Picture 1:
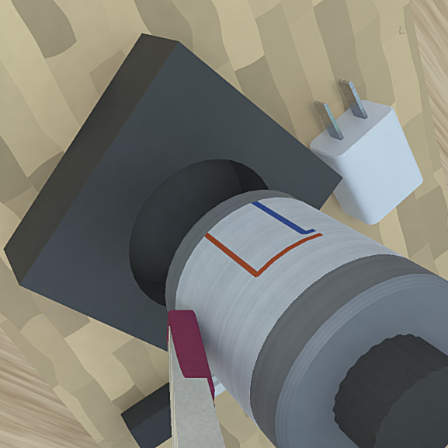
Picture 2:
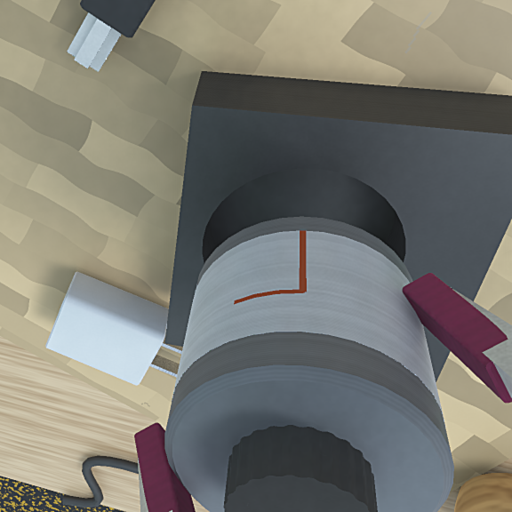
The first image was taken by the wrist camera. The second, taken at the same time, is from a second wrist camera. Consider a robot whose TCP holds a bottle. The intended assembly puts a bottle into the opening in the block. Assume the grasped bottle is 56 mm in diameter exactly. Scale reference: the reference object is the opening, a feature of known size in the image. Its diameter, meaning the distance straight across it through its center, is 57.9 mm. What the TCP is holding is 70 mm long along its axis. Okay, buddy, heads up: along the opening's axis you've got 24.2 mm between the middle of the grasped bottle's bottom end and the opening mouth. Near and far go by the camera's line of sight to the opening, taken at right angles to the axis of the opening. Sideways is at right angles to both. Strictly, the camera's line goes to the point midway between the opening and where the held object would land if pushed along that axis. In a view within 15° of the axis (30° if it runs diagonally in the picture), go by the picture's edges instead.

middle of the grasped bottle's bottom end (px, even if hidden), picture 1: (241, 270)
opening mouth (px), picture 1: (204, 238)
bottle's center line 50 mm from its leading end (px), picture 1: (356, 364)
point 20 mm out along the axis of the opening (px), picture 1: (234, 262)
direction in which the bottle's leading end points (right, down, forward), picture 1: [-0.36, -0.38, 0.85]
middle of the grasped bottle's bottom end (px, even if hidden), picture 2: (299, 300)
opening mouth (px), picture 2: (299, 253)
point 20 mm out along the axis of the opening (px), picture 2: (300, 293)
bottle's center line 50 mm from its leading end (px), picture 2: (298, 441)
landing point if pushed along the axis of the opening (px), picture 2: (297, 251)
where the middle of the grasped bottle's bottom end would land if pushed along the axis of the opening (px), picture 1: (204, 240)
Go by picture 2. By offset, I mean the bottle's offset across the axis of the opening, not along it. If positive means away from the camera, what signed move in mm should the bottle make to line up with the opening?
+0.8 mm
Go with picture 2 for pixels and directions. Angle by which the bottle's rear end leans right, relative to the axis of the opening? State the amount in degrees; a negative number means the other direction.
-1.3
